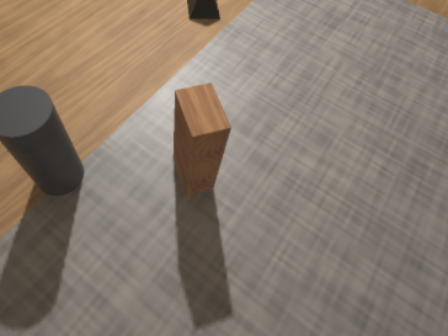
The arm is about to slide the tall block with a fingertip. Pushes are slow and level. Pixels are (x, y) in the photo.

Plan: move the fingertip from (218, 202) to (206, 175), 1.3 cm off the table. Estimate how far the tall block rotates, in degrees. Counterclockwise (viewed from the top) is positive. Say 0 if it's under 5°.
20
